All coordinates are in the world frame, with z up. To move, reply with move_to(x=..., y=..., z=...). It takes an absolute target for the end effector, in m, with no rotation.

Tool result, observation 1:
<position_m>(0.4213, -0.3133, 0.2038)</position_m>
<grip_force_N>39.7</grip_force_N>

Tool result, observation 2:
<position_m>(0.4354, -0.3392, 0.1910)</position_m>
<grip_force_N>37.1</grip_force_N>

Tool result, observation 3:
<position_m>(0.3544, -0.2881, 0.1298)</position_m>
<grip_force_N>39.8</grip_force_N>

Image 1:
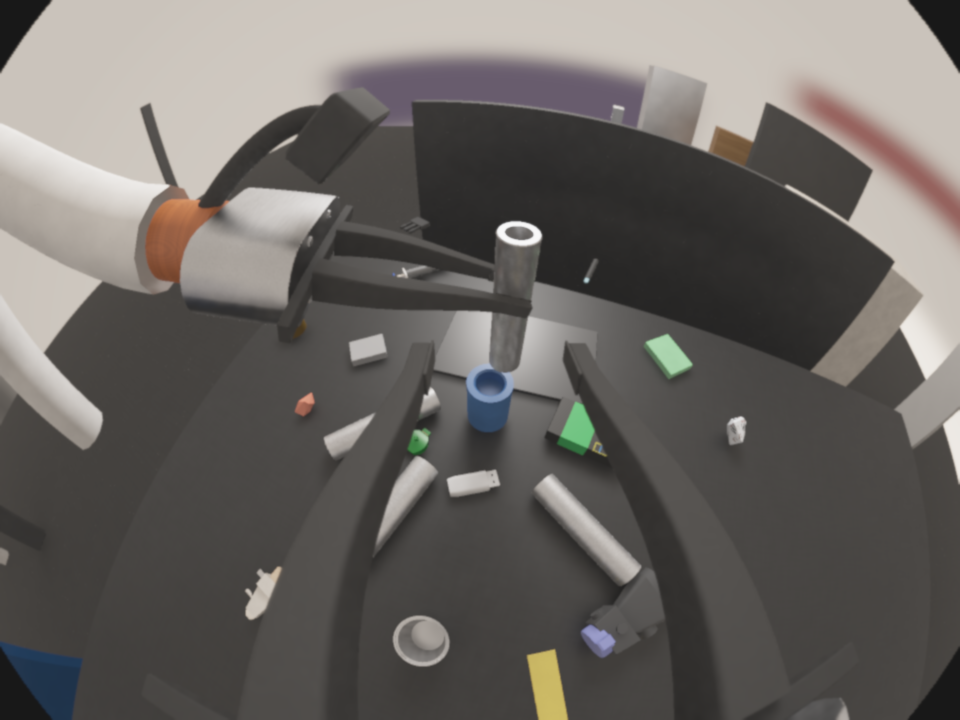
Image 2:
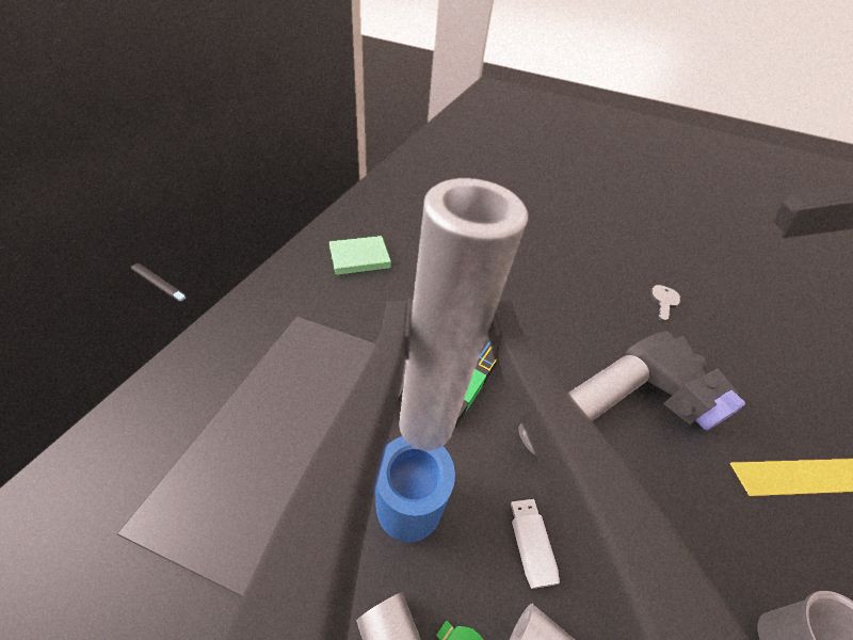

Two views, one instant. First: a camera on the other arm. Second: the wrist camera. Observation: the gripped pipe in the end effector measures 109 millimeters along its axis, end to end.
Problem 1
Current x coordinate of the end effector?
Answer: 0.3544 m
